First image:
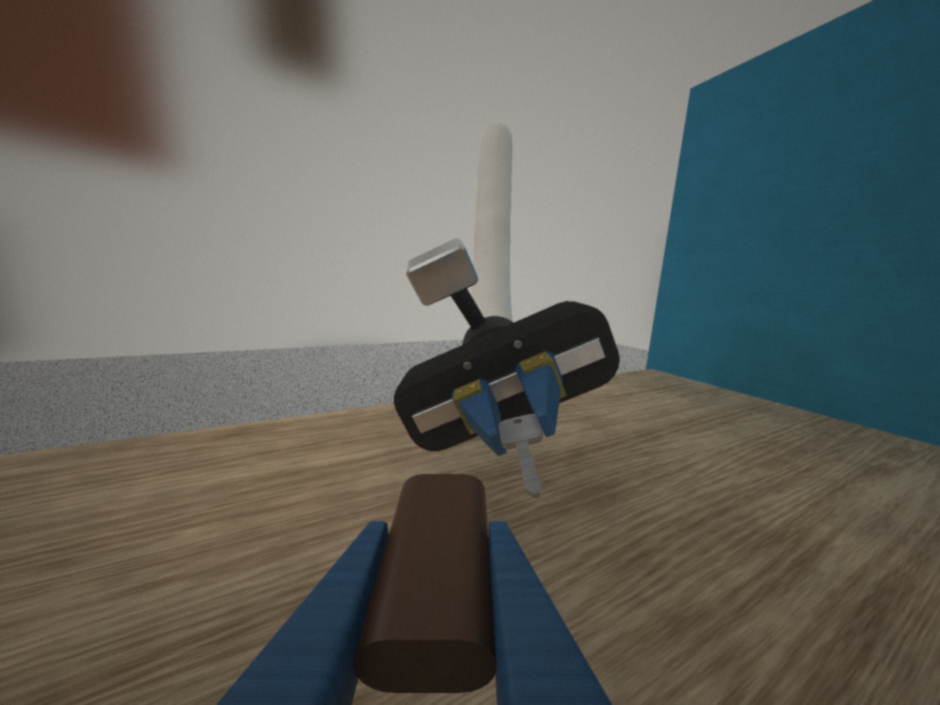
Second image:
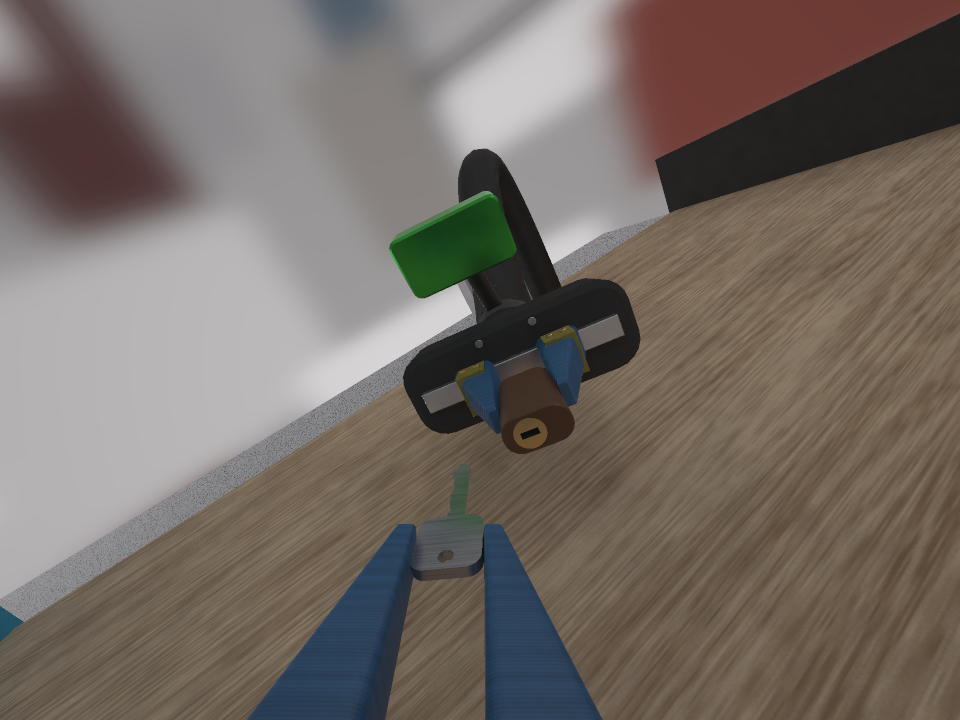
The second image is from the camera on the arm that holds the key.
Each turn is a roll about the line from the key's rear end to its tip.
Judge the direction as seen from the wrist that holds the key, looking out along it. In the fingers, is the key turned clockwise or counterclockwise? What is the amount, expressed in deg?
Counterclockwise, 9°
